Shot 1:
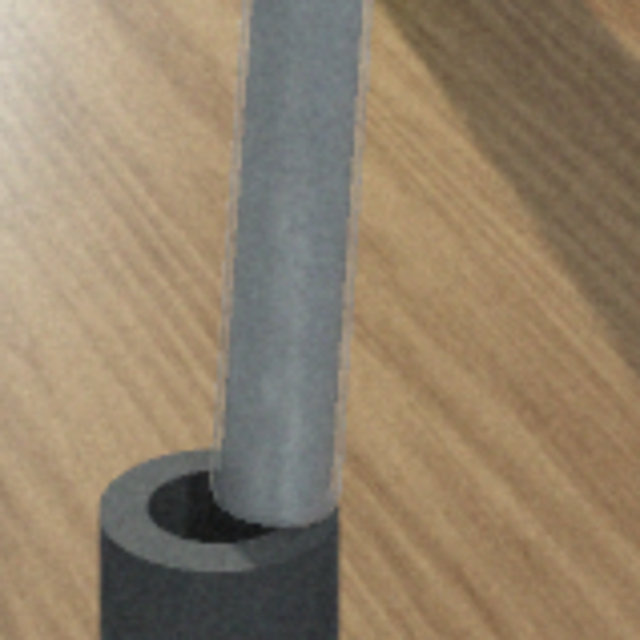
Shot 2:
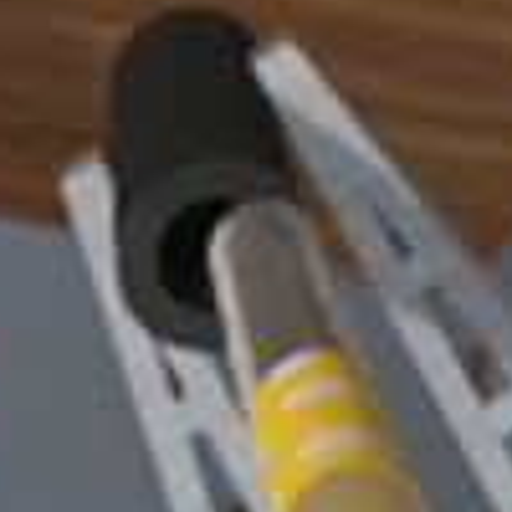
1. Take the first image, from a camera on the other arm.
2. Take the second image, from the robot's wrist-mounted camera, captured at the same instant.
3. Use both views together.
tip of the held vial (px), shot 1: (274, 500)
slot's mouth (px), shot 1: (218, 505)
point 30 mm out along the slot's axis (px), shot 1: (217, 70)
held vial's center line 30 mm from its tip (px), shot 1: (304, 53)
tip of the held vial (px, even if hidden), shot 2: (262, 249)
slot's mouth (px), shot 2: (213, 255)
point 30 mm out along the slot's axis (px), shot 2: (242, 450)
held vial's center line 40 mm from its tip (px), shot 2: (326, 453)
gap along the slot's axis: 1 mm
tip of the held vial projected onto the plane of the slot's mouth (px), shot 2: (261, 244)
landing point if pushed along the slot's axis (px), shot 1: (274, 515)
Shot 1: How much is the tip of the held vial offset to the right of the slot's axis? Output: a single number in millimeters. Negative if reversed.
4
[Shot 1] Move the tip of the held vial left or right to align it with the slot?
left
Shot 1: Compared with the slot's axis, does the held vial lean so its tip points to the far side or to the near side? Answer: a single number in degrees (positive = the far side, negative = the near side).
-6
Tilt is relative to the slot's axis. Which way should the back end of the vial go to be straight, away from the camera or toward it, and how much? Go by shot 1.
Toward the camera, 6 degrees.
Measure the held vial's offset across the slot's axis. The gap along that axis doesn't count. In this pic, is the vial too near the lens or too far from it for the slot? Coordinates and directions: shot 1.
Too near
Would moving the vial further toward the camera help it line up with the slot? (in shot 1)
No
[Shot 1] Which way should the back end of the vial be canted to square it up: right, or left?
It should be canted left.
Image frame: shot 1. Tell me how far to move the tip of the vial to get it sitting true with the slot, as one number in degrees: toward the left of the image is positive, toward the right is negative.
-4°
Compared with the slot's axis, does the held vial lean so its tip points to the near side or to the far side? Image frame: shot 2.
far side
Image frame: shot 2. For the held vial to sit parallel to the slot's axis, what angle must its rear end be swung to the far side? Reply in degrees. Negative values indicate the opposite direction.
7
